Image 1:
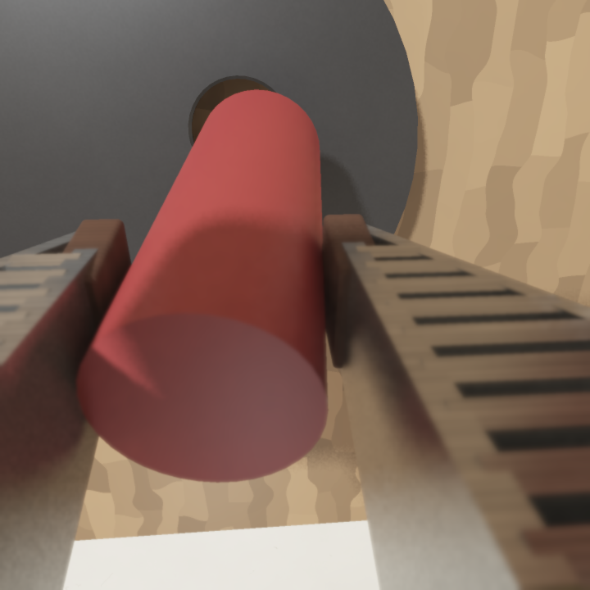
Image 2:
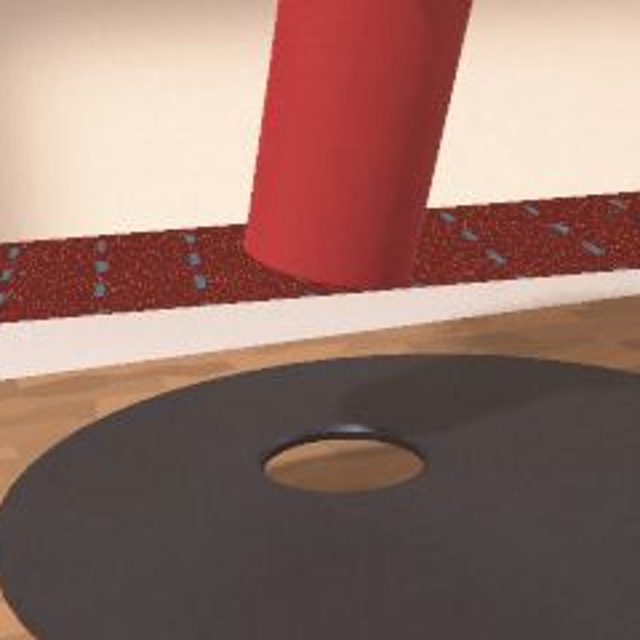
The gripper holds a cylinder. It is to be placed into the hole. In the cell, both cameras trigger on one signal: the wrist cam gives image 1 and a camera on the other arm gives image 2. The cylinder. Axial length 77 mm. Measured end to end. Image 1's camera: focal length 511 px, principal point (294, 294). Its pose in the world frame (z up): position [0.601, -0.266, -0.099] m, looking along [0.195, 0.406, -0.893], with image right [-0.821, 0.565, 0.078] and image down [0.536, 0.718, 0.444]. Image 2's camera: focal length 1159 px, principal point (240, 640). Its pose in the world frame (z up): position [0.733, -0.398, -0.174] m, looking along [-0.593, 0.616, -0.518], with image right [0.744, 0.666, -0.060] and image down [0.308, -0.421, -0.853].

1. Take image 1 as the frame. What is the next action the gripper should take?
Tilt the cylinder's tail end 6° right and 10° up in the image, pivoting on its tip. Move the cylinder 5 mm left. Then slide it straight in.
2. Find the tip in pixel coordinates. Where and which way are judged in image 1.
(260, 151)
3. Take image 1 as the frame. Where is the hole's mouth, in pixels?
(240, 131)
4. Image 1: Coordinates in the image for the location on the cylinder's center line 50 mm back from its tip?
(233, 274)
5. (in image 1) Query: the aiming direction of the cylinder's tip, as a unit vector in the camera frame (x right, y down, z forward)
[0.03, -0.60, 0.80]
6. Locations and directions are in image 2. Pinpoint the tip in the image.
(328, 257)
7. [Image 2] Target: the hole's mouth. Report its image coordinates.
(342, 456)
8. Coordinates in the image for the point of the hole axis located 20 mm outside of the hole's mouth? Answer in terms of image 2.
(341, 342)
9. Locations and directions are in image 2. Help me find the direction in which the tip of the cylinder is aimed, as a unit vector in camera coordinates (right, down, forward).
[-0.14, 0.81, 0.56]
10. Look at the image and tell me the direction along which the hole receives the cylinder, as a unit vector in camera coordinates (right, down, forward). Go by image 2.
[0.06, 0.85, 0.52]
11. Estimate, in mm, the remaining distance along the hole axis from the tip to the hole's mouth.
33 mm
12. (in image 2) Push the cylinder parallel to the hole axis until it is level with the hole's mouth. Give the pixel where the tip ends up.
(332, 446)
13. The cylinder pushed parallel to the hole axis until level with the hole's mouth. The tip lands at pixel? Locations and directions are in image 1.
(258, 129)
